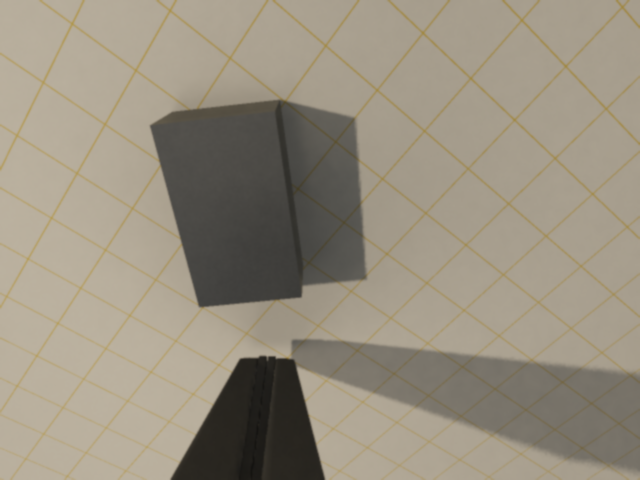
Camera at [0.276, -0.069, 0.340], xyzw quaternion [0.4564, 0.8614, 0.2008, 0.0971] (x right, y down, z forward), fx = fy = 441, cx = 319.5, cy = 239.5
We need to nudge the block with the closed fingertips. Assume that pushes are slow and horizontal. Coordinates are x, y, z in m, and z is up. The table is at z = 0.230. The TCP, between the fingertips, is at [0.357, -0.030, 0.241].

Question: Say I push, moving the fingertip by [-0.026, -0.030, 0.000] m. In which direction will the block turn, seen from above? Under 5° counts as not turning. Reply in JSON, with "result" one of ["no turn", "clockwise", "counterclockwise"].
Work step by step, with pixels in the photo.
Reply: The push goes from [267, 368] to [218, 250].
In the photo, it goes mostly up.
The center of mass is at [238, 206]. Projected to the push's height, it's at [236, 210].
The push's line passes left of the center of mass.
Pushing up, left of the center of mass, turns it clockwise.
Answer: {"result": "clockwise"}
